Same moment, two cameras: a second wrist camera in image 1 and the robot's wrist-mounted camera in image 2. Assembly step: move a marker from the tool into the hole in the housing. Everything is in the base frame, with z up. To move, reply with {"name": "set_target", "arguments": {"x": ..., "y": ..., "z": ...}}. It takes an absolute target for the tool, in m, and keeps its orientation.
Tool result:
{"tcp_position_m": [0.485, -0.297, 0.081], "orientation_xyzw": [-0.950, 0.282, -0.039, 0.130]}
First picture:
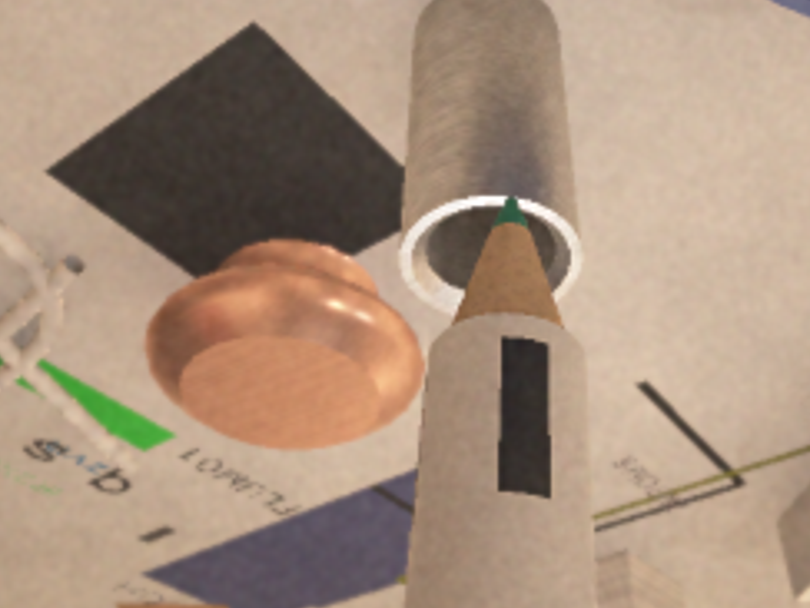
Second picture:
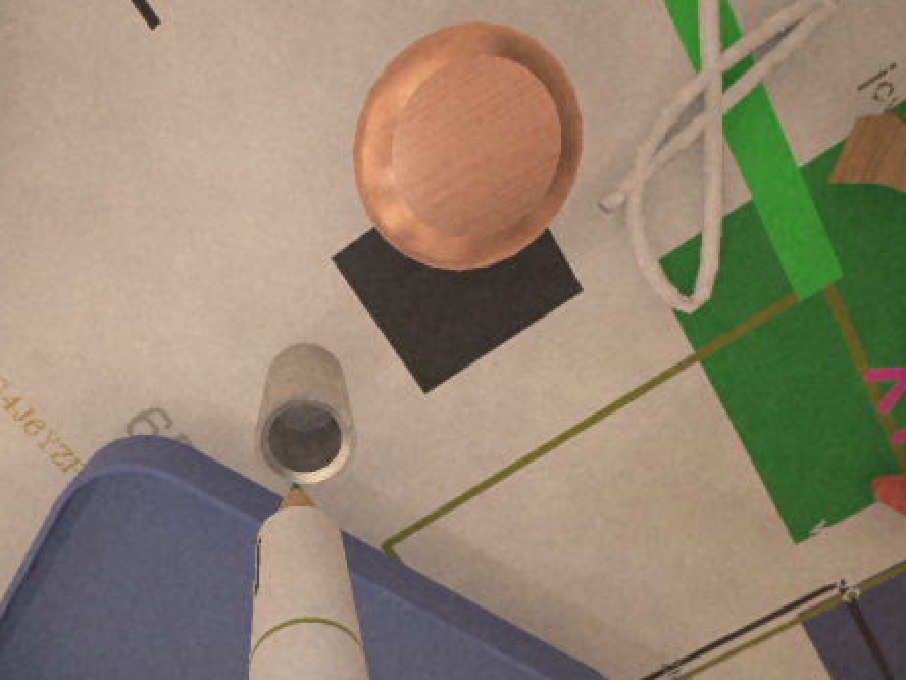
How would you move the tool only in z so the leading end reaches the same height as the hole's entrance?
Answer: {"name": "set_target", "arguments": {"x": 0.485, "y": -0.297, "z": 0.081}}
